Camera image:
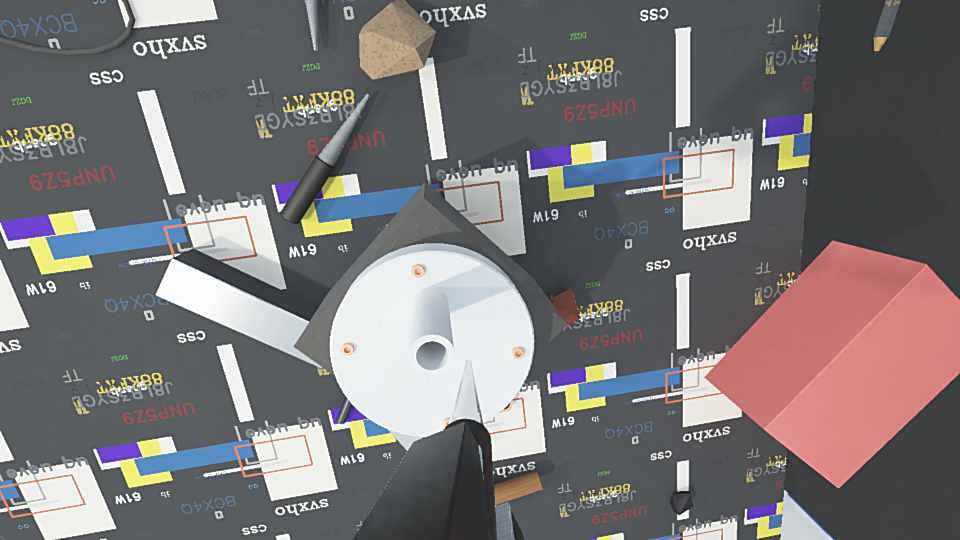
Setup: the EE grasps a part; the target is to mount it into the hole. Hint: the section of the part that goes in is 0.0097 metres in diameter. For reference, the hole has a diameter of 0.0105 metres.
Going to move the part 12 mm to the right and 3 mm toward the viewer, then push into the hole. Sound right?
No. That move goes the wrong way. Swing the part's tail end 5° to the right and 4° away from the viewer, pivoting on its tip. Shift the part 12 mm to the left and 3 mm toward the viewer. Then guide it straight in.
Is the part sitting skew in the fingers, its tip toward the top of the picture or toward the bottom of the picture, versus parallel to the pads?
down
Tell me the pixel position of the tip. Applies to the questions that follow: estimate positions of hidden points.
(468, 362)
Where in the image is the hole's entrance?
(432, 355)
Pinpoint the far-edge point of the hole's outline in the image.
(433, 370)
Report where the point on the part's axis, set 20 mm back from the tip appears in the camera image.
(467, 390)
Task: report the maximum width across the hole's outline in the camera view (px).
32
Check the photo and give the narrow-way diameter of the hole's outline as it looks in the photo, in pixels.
29
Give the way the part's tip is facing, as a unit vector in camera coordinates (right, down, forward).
[-0.01, -0.21, 0.98]
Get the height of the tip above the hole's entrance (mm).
1
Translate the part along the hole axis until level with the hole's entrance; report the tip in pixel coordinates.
(468, 360)
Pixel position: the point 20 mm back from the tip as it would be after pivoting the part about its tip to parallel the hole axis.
(474, 394)
